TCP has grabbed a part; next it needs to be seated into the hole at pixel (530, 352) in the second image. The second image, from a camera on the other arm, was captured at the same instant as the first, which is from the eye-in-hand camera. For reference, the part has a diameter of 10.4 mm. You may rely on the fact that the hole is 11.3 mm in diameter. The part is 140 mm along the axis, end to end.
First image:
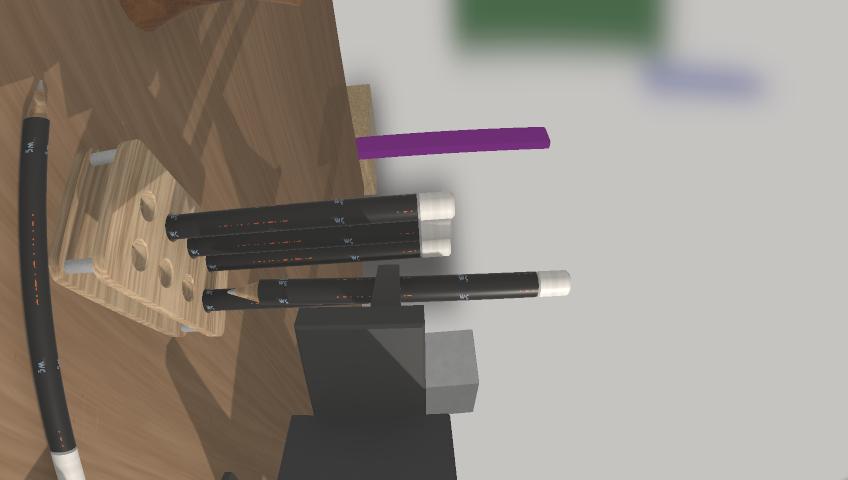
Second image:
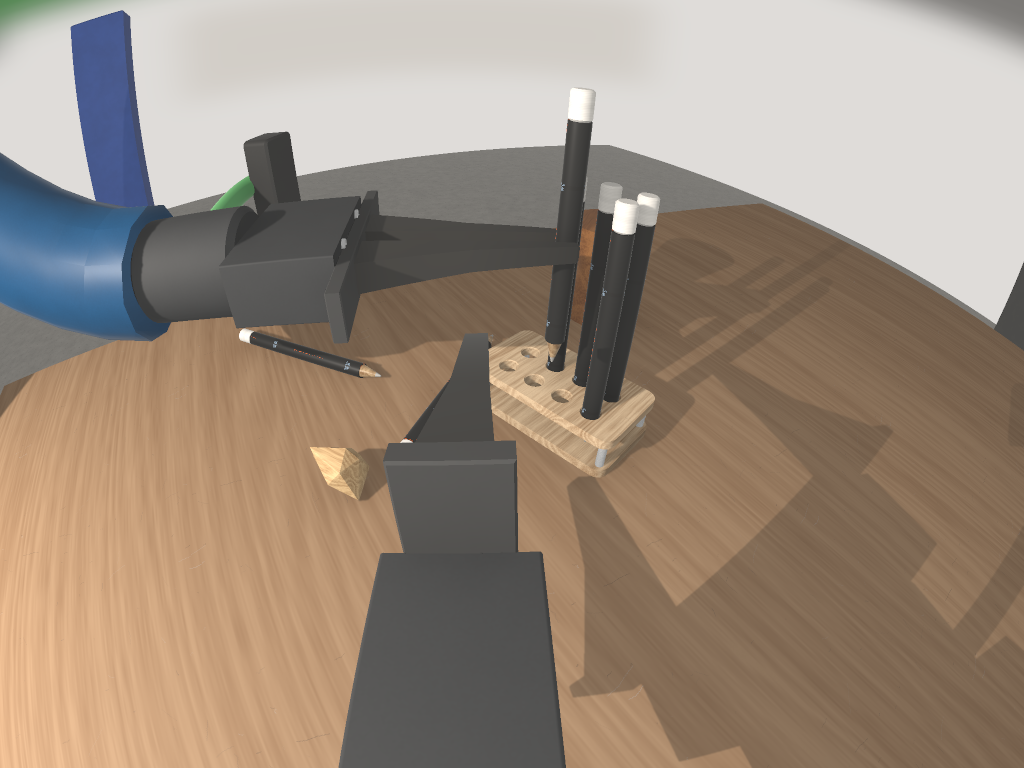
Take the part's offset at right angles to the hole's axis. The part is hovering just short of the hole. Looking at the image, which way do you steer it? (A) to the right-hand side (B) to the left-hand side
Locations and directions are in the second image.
B
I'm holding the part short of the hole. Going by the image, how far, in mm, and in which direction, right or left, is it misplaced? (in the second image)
12.8 mm, right
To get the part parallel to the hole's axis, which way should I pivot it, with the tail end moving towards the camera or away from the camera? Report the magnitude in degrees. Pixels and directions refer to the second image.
Away, 2.6°
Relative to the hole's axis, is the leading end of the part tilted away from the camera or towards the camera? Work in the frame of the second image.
Away
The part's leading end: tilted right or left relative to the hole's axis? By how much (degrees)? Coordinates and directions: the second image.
Left, 0.5°
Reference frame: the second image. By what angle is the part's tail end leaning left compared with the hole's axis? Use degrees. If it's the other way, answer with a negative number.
-0.5
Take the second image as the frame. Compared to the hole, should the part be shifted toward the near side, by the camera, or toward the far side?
Toward the far side, 40.3 mm.
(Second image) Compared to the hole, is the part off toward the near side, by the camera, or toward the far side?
Toward the near side, 40.3 mm.
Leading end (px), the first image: (228, 292)
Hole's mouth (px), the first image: (148, 206)
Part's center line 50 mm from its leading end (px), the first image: (345, 290)
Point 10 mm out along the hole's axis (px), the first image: (169, 203)
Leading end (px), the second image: (551, 361)
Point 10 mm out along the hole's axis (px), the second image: (531, 339)
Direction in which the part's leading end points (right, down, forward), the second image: [-0.06, 0.77, 0.64]
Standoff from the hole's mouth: 23.0 mm
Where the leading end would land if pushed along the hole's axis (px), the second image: (547, 394)
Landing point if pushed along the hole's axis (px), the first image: (180, 294)
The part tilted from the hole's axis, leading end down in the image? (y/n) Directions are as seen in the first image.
No
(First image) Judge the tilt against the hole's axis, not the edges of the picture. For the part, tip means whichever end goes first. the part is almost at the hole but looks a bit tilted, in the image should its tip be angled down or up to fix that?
its tip should be angled down.
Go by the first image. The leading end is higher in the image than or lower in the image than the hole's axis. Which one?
Lower
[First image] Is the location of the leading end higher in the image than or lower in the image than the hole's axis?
Lower
